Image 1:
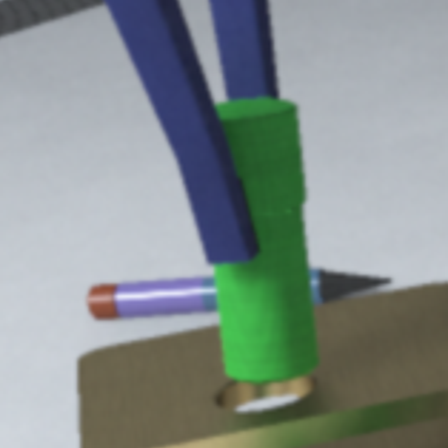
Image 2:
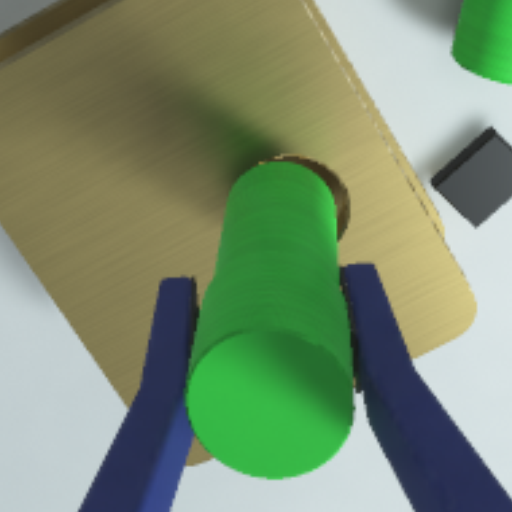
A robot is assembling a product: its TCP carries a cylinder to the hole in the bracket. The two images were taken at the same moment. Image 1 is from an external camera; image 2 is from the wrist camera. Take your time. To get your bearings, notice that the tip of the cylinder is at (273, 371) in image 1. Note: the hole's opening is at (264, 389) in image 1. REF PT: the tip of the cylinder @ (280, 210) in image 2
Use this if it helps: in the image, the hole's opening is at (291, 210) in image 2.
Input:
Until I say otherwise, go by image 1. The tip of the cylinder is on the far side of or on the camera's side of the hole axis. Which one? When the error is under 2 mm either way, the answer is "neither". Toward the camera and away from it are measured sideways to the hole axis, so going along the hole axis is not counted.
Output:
neither

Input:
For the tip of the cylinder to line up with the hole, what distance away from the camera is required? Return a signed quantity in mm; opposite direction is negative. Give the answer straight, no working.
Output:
-1.2

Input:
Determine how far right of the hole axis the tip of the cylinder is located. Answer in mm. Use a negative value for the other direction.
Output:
+2.9

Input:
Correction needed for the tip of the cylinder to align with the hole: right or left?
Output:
Left

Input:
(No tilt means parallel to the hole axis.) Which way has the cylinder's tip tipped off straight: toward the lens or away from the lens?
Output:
Toward the lens, by 3°.

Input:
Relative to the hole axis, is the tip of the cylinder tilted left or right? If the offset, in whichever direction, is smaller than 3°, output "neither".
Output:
Left
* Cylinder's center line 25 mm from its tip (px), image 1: (262, 274)
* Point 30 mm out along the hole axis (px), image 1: (242, 277)
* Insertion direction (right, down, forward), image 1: [0.11, 0.93, 0.36]
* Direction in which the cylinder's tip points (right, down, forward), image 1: [0.05, 0.95, 0.29]
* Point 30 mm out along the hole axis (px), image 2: (302, 286)
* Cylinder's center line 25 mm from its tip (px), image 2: (277, 268)
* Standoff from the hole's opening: 4.0 mm
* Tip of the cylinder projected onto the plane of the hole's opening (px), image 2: (279, 201)
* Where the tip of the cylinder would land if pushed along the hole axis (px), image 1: (276, 385)
